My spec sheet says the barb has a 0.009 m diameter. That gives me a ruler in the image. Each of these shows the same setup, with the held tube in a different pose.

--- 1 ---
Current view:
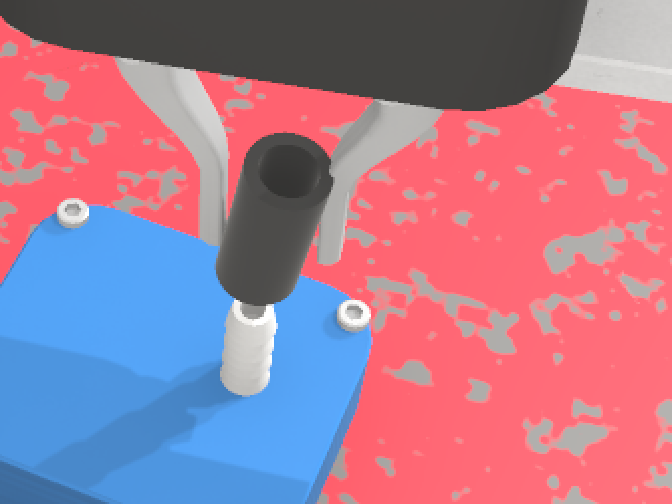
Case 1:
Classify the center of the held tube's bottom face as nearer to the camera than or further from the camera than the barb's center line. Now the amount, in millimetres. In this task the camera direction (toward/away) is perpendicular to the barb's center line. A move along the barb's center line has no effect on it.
nearer, 1 mm
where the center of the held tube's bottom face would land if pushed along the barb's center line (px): (251,314)

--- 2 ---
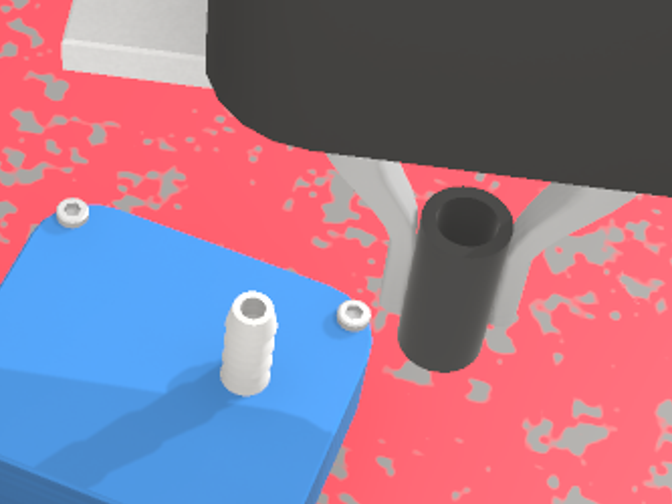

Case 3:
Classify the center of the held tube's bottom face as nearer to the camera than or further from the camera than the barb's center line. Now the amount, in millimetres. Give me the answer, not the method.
nearer, 6 mm
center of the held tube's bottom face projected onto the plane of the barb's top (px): (429,373)

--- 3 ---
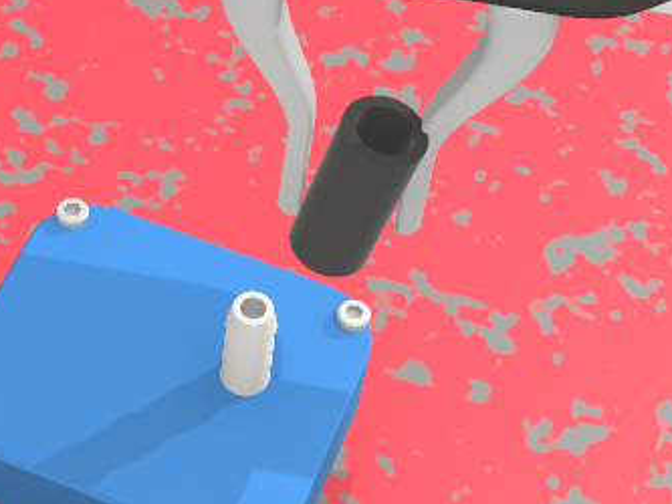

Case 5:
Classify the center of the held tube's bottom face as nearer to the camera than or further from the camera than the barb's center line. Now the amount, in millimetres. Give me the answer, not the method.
further, 5 mm
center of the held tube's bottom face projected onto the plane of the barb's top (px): (320,293)

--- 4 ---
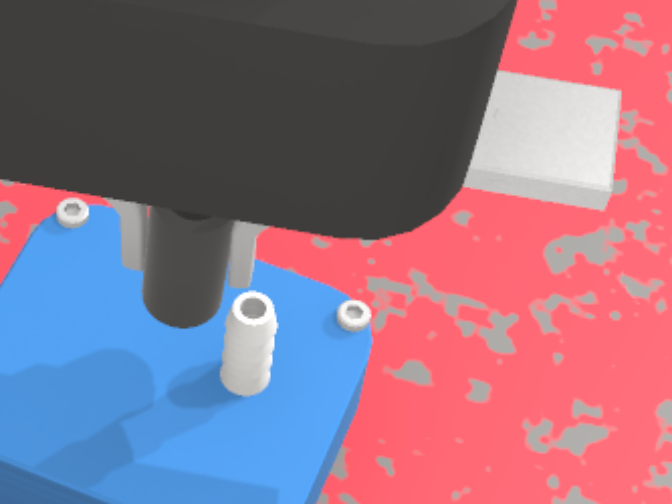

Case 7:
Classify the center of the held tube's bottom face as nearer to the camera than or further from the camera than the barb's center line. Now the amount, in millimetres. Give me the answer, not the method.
further, 1 mm
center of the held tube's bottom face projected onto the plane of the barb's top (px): (181,296)

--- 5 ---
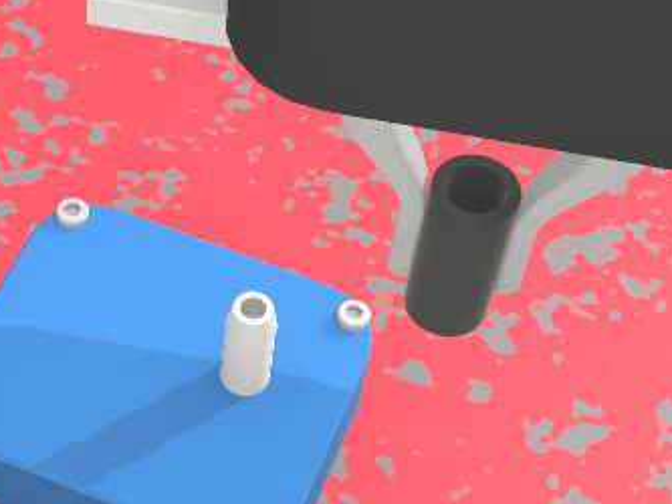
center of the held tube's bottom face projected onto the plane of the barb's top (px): (437,331)

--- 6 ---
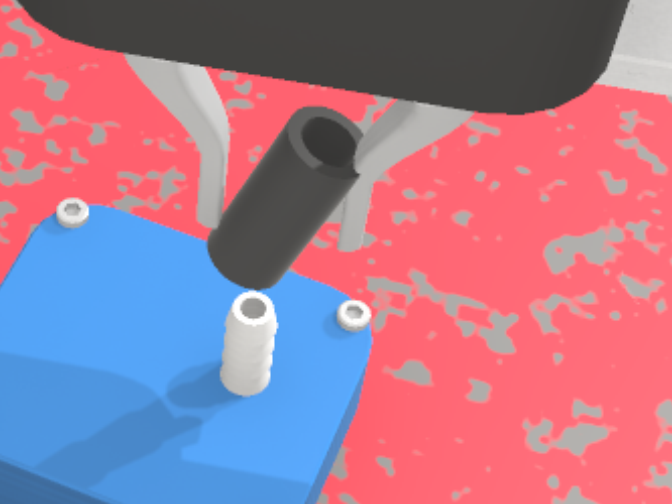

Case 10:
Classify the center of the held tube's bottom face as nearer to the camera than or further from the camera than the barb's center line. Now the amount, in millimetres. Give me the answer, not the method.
nearer, 2 mm
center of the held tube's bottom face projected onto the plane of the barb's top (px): (238,316)

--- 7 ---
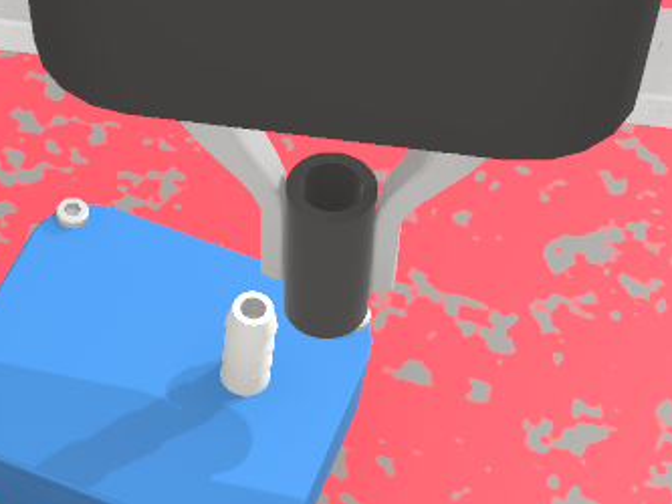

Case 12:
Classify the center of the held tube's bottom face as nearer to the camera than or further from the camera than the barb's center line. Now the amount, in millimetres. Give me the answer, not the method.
nearer, 5 mm
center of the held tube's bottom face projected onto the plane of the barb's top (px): (318,344)

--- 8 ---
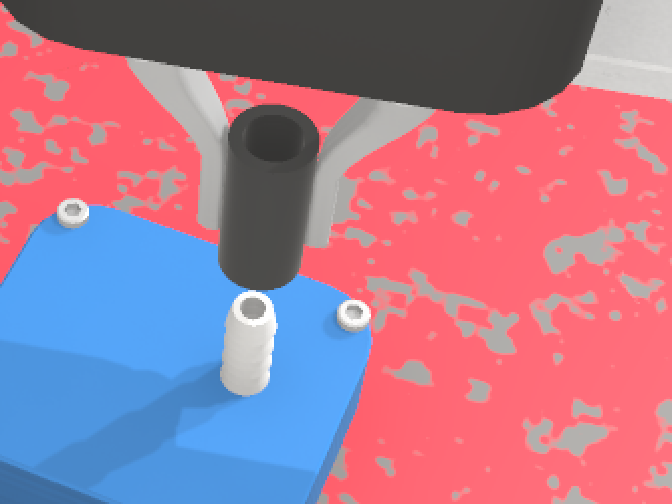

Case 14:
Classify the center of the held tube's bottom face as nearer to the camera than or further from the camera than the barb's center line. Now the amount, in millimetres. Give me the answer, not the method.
0 mm
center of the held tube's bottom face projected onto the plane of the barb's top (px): (253,308)
